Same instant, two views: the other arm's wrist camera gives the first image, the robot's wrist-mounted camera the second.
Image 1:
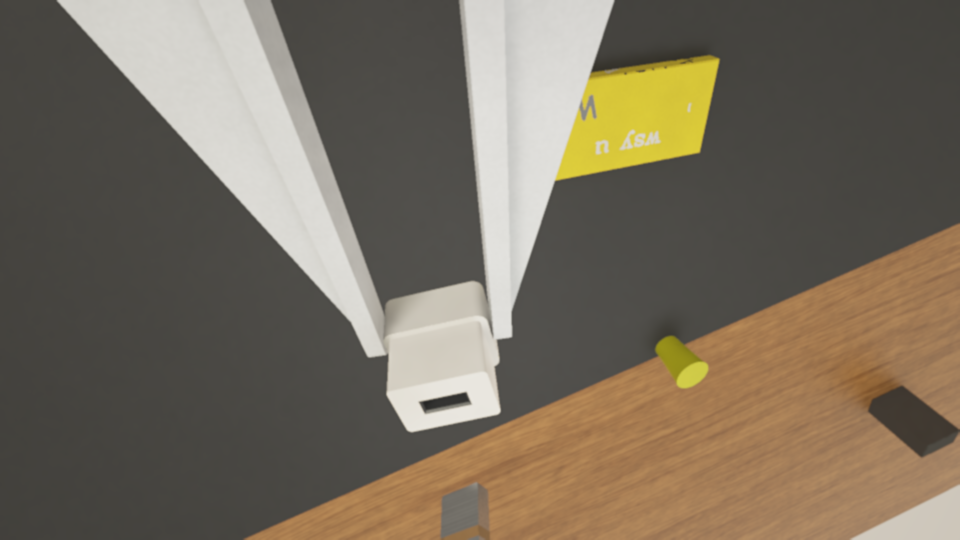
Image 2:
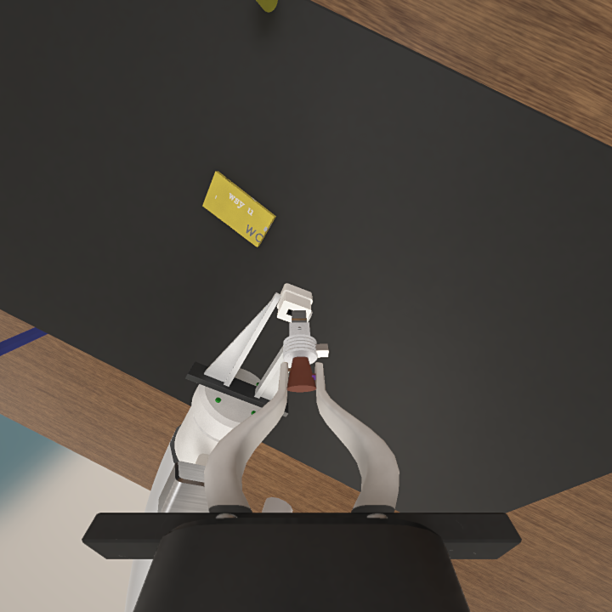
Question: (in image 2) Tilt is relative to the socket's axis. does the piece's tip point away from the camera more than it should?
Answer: no

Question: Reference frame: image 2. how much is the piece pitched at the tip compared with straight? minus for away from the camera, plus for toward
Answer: +4°

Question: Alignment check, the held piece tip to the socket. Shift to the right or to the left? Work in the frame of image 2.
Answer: left

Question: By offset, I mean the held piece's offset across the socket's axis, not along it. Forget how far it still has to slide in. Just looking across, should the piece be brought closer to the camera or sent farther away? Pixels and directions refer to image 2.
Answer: farther away

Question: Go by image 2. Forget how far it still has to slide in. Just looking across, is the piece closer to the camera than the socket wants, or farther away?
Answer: closer

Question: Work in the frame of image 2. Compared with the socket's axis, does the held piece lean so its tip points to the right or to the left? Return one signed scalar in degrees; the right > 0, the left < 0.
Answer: -2

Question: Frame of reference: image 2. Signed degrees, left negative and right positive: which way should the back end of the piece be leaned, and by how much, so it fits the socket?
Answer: -2°

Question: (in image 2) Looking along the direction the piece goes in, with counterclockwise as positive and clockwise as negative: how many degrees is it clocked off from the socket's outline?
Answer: 23°

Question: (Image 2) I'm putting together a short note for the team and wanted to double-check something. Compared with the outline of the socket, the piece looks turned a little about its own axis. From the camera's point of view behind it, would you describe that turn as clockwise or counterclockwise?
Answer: Counterclockwise
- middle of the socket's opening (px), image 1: (445, 403)
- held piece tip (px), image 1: (464, 492)
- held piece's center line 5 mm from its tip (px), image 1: (464, 515)
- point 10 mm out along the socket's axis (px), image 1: (447, 444)
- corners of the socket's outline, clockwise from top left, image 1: (421, 402), (465, 393), (469, 403), (426, 412)
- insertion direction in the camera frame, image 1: [-0.09, -0.65, 0.75]
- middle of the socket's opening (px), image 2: (294, 313)
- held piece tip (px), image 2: (298, 312)
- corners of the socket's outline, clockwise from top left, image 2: (288, 309), (301, 313), (299, 318), (286, 313)
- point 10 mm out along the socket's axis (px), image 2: (293, 321)
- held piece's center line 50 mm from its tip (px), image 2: (300, 371)
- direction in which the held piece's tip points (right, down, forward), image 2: [-0.03, -0.58, 0.81]
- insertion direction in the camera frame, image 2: [0.00, -0.52, 0.85]
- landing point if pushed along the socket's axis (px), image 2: (299, 301)
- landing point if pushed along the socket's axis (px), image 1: (460, 429)
